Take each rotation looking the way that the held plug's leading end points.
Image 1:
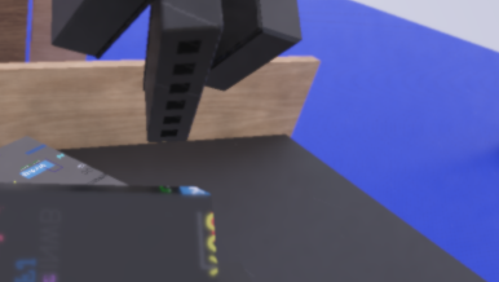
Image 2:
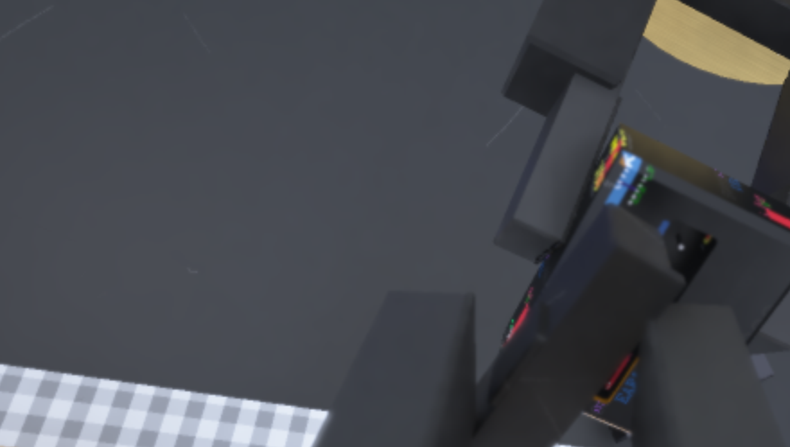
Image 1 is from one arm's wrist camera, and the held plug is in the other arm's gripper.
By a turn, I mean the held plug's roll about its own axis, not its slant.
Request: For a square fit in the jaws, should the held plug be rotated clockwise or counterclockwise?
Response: counterclockwise
